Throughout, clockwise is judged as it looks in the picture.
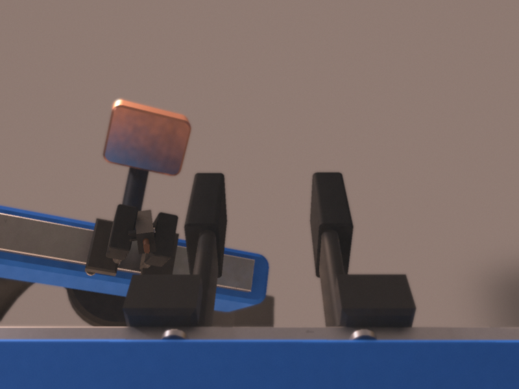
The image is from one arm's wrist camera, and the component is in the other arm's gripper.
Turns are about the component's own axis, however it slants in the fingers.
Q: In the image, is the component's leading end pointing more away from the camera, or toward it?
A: toward

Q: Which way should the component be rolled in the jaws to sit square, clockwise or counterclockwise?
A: clockwise
